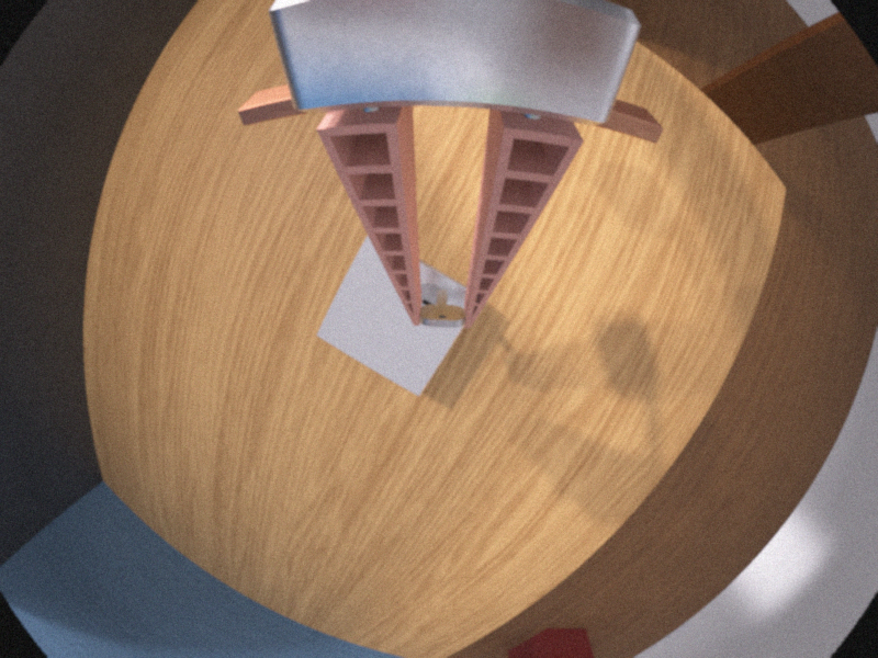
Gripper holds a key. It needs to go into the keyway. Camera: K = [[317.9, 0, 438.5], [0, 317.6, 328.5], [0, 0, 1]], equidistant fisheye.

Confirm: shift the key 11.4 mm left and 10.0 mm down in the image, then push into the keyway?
No. Tilt the key's rear end 11.5 degrees up in the image, pivoting on its tip. Roll it 28.1 degrees clockwise, as seen from its rear end. Then make that move, and slide it straight in.
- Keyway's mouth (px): [427, 303]
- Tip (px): [443, 291]
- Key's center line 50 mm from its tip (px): [442, 318]
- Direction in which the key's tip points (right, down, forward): [0.03, -0.40, 0.92]
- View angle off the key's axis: 16.5 degrees
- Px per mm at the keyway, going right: 1.4
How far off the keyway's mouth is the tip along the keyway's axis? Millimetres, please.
Can't tell exactly when looking along the axis: probably 3 to 27 mm. A look from the side would settle it.
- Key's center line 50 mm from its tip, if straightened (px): [440, 299]
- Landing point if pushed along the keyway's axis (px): [444, 289]
